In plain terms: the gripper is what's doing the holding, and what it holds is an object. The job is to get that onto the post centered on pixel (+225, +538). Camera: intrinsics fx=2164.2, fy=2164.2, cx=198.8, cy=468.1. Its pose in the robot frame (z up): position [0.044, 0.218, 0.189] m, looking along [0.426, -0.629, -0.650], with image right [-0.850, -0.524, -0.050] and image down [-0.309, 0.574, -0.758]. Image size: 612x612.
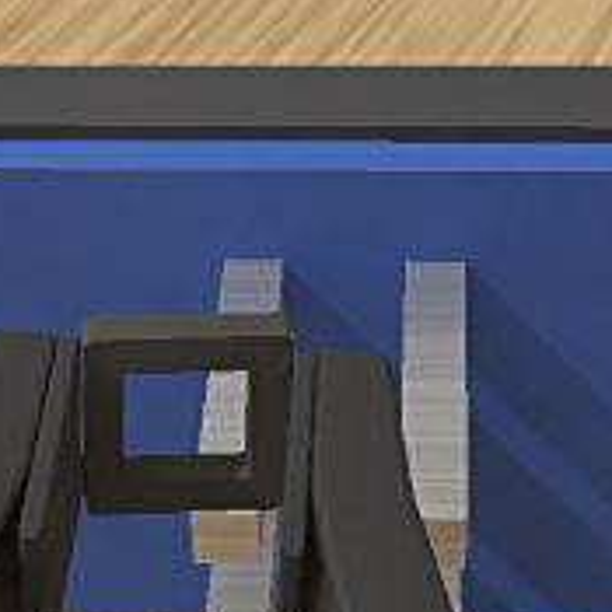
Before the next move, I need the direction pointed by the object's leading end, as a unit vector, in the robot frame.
[0.60, -0.79, -0.12]
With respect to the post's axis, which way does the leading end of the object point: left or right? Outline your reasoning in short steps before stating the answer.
Leading end at (183, 401)
10 mm back along its center line: (194, 467)
If it were straight, that would be at (172, 480)
The difference has a component of 20.3 px right
At about 12.64 px/mm, that's 20.3 / 12.64 = 1.6 mm
Its back end leans asin(1.6 / 10) = 9° that way, so its leading end points left
So: left
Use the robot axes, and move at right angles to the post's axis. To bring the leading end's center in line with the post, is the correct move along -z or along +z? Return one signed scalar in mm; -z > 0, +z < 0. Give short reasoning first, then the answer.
Move right ≈ 5.1 mm, along [-0.88, -0.44, -0.14]
Move farther from the camera ≈ 23.7 mm, along [0.13, 0.06, -0.99]
z: 5.1 × -0.14 + 23.7 × -0.99 = -24.2 mm
So: +24.2
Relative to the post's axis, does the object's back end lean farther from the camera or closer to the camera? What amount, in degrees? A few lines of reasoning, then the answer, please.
Leading end at (183, 401)
10 mm back along its center line: (194, 467)
If it were straight, that would be at (172, 480)
The difference has a component of 13.9 px closer to the camera
At about 9.5 px/mm, that's 13.9 / 9.5 = 1.5 mm
Its back end leans asin(1.5 / 10) = 9° that way, so its leading end points farther from the camera
So: closer, 9°
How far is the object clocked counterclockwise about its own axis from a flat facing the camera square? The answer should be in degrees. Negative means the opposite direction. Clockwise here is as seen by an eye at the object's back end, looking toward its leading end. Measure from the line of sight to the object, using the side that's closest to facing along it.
-8
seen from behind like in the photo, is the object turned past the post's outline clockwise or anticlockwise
clockwise
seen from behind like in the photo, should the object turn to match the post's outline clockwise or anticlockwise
anticlockwise
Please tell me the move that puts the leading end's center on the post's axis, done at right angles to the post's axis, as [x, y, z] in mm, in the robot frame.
[-1.5, -0.8, -24.2]
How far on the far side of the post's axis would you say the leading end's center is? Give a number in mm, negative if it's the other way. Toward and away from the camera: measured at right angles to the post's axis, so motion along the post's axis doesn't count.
-23.7
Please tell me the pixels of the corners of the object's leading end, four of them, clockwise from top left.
(81, 315), (288, 309), (280, 482), (83, 489)
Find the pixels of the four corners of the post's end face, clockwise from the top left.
(190, 513), (257, 514), (259, 563), (194, 562)
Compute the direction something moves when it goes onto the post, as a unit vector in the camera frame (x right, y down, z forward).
[0.09, -0.65, 0.75]
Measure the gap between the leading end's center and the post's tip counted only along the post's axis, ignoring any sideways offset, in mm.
9.7 mm
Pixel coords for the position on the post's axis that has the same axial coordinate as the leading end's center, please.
(217, 611)
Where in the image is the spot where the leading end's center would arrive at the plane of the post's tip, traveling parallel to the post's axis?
(194, 331)
